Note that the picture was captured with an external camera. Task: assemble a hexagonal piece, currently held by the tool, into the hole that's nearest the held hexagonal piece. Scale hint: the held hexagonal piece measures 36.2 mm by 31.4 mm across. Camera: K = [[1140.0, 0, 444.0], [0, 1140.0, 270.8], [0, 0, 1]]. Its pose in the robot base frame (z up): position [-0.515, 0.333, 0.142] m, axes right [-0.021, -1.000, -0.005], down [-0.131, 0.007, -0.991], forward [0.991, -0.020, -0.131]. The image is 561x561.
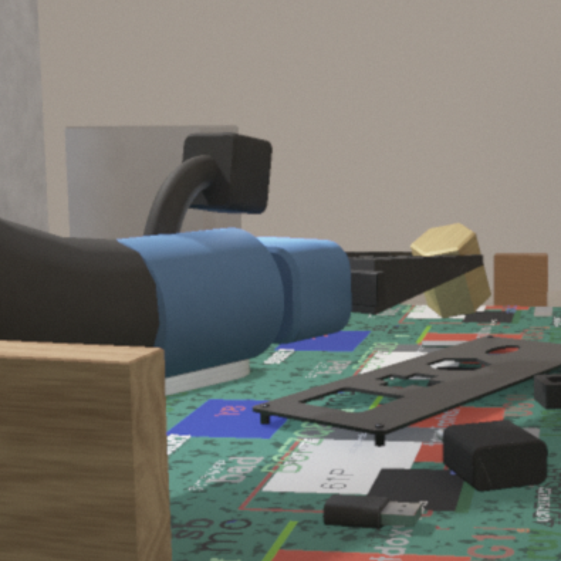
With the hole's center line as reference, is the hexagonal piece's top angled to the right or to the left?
Left
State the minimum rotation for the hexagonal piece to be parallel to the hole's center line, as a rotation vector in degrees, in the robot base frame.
[14, 19, 0]
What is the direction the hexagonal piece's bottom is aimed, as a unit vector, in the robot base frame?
[0.33, -0.24, -0.91]
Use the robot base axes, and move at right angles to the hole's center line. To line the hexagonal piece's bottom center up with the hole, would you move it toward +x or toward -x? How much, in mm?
Hard to tell from this view: somewhere between 4.0 mm -x and 12.0 mm +x. I'd look again from closer, or from another side.
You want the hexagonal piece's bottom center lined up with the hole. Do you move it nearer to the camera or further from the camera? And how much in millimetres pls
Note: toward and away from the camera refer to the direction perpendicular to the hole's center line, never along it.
Unclear from this view: somewhere between 11.0 mm nearer and 5.0 mm further. A closer look or another angle would help.
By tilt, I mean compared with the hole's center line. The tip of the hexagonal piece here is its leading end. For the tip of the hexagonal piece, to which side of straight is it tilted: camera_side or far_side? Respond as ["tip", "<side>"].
["tip", "far_side"]
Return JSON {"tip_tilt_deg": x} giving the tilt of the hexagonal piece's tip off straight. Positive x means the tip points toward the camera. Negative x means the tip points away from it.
{"tip_tilt_deg": -20}
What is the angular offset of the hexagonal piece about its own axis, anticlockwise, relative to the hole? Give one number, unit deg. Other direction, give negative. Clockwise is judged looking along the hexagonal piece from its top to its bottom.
-2
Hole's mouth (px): (458, 364)
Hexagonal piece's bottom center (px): (460, 302)
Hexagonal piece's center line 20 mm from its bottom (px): (451, 271)
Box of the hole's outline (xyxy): [427, 357, 490, 370]
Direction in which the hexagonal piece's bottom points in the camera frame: [0.24, 0.86, 0.45]
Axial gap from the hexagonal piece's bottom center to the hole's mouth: 34.2 mm
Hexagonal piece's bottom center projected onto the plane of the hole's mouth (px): (460, 363)
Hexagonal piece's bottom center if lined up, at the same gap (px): (458, 303)
